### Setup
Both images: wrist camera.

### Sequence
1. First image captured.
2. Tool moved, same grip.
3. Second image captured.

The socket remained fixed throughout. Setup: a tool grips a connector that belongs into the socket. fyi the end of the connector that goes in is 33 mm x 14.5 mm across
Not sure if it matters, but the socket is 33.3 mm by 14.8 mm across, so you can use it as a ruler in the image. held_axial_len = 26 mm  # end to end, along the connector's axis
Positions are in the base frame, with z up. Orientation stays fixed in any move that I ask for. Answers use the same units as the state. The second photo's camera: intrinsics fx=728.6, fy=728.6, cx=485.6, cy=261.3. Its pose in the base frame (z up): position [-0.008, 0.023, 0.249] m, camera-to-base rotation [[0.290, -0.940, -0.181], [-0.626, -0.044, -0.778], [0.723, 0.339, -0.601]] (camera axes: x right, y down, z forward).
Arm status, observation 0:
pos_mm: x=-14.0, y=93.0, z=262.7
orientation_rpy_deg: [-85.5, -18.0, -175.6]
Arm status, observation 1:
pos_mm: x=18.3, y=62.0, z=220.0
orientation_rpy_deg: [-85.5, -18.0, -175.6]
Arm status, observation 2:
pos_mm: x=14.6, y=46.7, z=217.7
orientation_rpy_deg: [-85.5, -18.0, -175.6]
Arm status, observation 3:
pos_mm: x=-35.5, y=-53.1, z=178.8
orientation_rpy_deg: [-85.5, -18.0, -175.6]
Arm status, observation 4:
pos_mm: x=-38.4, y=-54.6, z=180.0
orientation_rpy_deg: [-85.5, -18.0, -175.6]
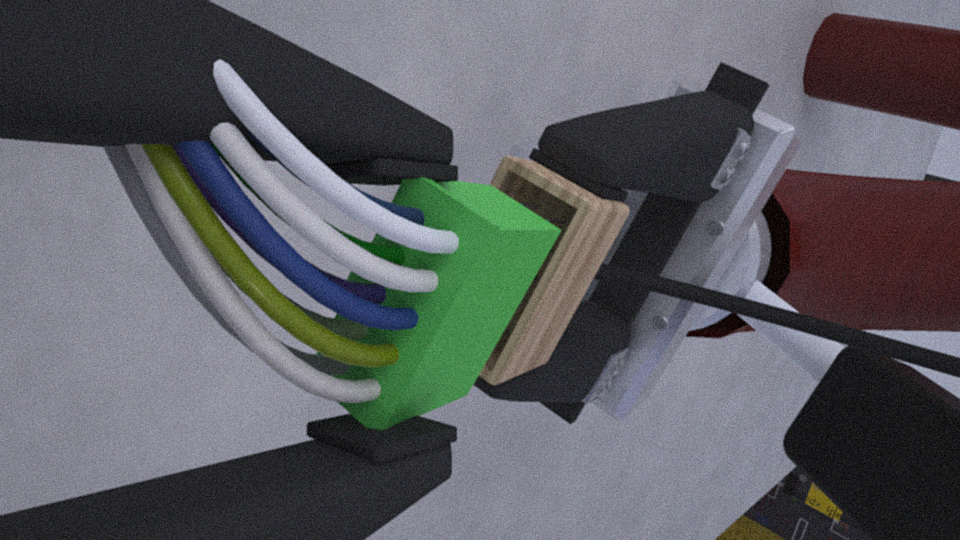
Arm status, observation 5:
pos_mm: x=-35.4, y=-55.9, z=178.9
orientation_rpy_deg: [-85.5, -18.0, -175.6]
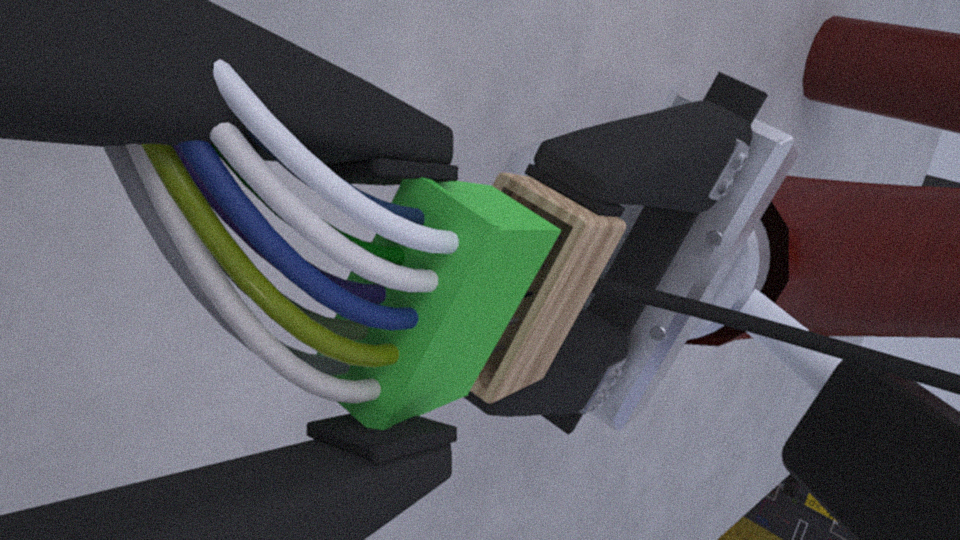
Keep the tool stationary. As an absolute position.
x=-35.4, y=-55.9, z=178.9

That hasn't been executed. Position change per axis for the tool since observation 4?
x=3.0, y=-1.3, z=-1.1

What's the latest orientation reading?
[-85.5, -18.0, -175.6]

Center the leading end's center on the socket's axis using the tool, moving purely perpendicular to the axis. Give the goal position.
x=-35.4, y=-55.9, z=178.8
